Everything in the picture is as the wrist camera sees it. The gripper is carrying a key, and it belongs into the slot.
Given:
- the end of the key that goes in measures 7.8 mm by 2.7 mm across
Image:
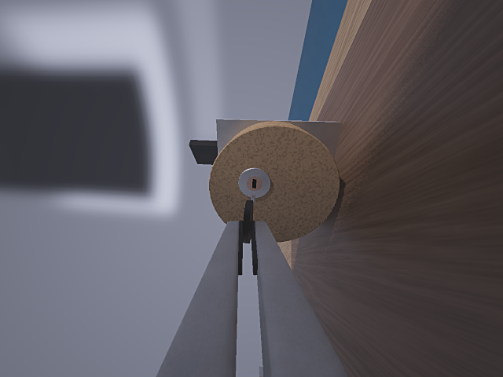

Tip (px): (253, 196)
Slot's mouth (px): (254, 183)
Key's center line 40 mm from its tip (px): (247, 225)
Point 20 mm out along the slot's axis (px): (253, 194)
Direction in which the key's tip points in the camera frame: [0.15, -0.43, 0.89]
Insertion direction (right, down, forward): [0.11, -0.43, 0.90]
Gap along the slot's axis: 10.2 mm
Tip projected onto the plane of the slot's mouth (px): (254, 191)
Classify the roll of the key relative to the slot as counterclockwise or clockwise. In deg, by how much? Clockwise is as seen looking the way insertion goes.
Hard to tell from this view: somewhere between 17° clockwise and 12° counterclockwise. A closer look or another angle would help.
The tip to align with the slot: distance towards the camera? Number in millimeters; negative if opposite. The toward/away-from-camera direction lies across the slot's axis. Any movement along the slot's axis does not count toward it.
6.9
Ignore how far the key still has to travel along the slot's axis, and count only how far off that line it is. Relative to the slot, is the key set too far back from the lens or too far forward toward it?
Too far back from the lens, 6.9 mm.
